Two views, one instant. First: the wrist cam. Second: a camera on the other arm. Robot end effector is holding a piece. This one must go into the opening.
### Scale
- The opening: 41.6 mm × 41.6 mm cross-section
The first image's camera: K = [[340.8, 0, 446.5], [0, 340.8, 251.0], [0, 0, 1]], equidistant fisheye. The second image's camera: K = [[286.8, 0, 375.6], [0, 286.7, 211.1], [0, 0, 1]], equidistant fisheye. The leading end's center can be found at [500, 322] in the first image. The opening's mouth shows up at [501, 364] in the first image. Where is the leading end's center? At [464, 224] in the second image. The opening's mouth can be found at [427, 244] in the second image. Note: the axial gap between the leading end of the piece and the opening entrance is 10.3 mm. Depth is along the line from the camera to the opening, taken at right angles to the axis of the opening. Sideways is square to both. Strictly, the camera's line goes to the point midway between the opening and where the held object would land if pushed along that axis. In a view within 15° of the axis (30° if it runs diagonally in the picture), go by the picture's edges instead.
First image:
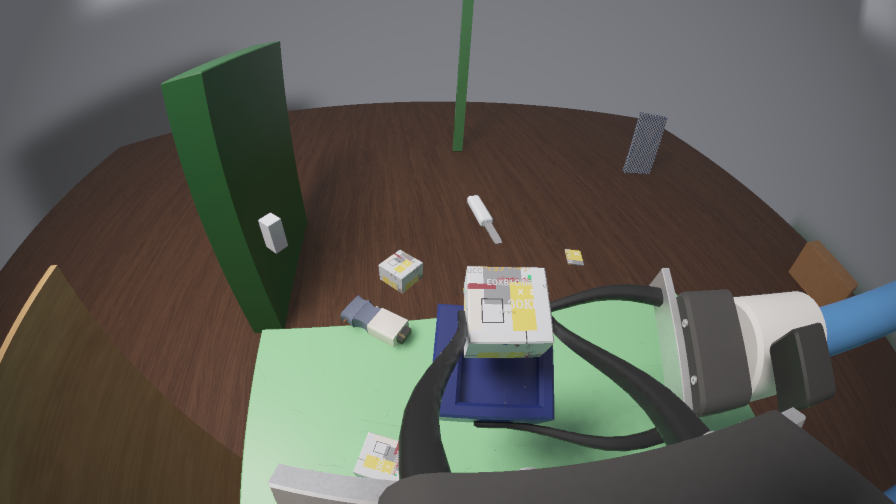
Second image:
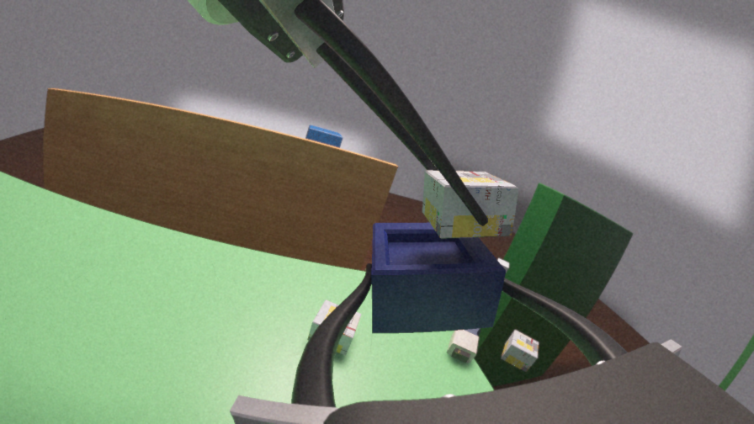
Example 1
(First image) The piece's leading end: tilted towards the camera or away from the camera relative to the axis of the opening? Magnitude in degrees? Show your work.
If it were straight, the piece would be seen about 22° from end-on
It's seen about 23° from end-on
Its rear end leans 23 - 22 = 1° away from the camera, so its leading end points towards the camera
=> towards, 1°

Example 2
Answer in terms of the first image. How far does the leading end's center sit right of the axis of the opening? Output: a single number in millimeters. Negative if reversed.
-11.3

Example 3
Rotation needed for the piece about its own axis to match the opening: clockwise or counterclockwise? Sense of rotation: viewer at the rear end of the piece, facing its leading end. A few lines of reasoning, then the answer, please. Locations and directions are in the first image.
Across its leading end, its midline runs from [465, 322] to [534, 322]
Matched to the opening, that would run from [465, 320] to [534, 324]
So it's rolled about 4° counterclockwise
=> clockwise

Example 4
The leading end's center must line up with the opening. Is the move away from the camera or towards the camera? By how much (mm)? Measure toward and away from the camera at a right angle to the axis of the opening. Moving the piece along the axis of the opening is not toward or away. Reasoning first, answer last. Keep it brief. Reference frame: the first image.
The first image: leading end at [500, 322], opening at [501, 364]
The second image: leading end at [464, 224], opening at [427, 244]
Let g be the gap along the axis, d the offset away from the first image's camera, and s the offset to the right in the first image
s ≈ -11.3 mm
In the first image it looks 17.2 mm out along the axis: 0.27 g + 0.96 d + 0.11 s = 17.2
In the second image it looks 12.0 mm out along the axis: 0.92 g - 0.11 d - 0.38 s = 12.0
Solving: g = 10.3 mm, d = 16.3 mm
=> towards, 16.3 mm
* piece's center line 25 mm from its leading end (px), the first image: [510, 303]
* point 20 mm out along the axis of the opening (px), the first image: [508, 355]
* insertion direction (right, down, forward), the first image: [-0.01, 0.53, 0.85]
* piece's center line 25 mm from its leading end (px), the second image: [468, 178]
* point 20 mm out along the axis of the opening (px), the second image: [430, 207]
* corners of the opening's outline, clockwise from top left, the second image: [387, 230], [455, 230], [477, 260], [390, 262]
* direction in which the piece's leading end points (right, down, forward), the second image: [-0.01, 0.95, 0.31]
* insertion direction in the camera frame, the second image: [0.00, 0.96, 0.29]
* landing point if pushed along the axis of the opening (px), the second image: [462, 241]
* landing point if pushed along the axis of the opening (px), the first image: [497, 329]
